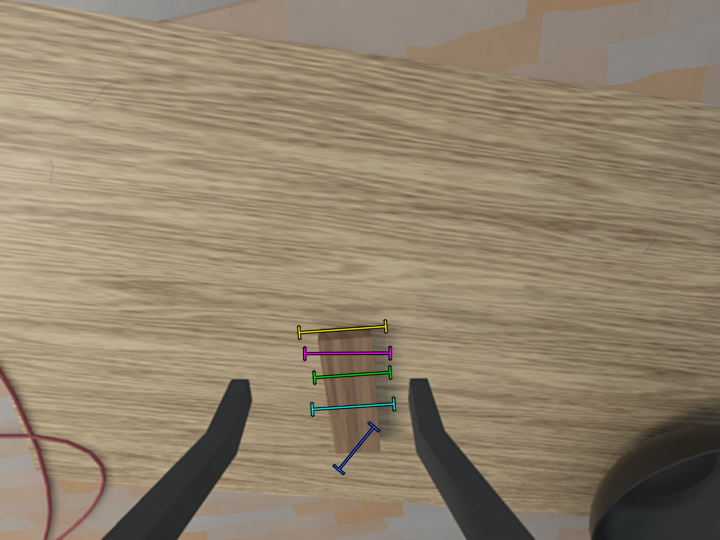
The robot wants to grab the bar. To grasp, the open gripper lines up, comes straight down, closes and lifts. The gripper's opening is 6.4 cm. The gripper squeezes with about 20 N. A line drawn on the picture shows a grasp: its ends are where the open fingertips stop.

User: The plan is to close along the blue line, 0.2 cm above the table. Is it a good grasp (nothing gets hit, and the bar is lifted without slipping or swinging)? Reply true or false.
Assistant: false
